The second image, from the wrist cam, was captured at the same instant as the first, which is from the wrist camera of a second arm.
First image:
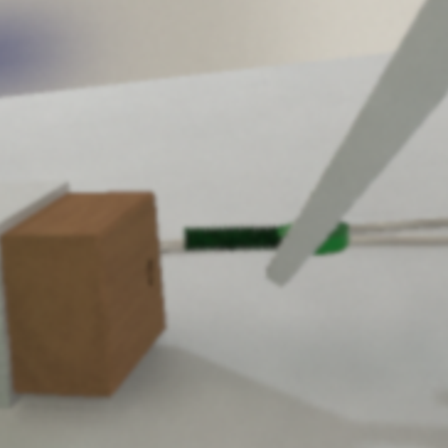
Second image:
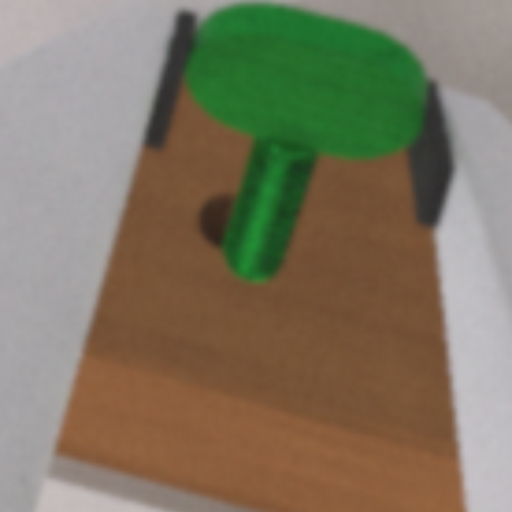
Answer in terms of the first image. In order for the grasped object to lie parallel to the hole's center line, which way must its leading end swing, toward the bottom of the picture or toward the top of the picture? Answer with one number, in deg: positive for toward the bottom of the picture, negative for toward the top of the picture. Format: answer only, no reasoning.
-1
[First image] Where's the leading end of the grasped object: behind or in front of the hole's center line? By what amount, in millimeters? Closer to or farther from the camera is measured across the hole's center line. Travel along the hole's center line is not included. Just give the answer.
3.5 mm in front
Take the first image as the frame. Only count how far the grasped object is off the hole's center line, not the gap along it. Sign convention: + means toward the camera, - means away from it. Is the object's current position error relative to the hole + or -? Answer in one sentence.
The error is +.
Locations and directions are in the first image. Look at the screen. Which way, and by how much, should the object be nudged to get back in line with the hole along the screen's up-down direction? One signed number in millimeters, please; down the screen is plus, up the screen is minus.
+6.2 mm
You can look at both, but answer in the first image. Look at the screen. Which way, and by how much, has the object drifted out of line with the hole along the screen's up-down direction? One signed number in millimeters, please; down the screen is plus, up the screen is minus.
-6.2 mm
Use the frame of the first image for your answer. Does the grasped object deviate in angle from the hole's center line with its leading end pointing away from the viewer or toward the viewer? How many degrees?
2° toward
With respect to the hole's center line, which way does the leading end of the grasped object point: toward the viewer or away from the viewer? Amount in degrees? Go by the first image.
2° toward
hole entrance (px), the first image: [150, 272]
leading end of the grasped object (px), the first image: [185, 239]
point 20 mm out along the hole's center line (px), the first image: [257, 273]
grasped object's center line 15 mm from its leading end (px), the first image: [268, 238]
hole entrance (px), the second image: [229, 221]
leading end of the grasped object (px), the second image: [253, 254]
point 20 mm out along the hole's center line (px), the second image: [277, 82]
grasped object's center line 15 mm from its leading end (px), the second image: [286, 145]
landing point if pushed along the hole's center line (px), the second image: [235, 303]
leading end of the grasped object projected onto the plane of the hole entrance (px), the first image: [144, 239]
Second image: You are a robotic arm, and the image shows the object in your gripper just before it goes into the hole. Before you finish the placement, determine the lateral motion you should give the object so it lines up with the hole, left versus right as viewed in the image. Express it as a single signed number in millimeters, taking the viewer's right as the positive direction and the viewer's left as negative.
-2.7 mm
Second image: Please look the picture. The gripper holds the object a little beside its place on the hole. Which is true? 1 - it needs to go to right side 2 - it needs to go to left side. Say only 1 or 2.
2
